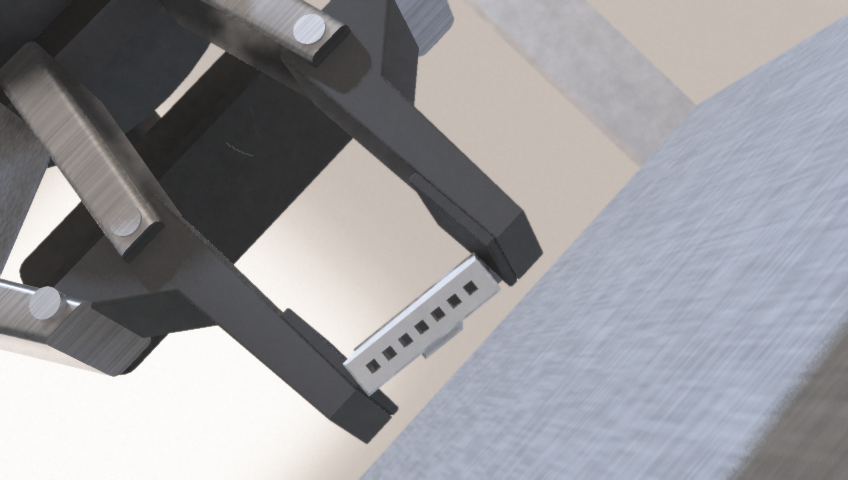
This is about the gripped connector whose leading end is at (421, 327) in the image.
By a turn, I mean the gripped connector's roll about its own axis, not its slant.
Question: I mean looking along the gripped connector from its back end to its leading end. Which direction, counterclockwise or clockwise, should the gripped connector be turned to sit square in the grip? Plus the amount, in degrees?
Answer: clockwise, 8.1°
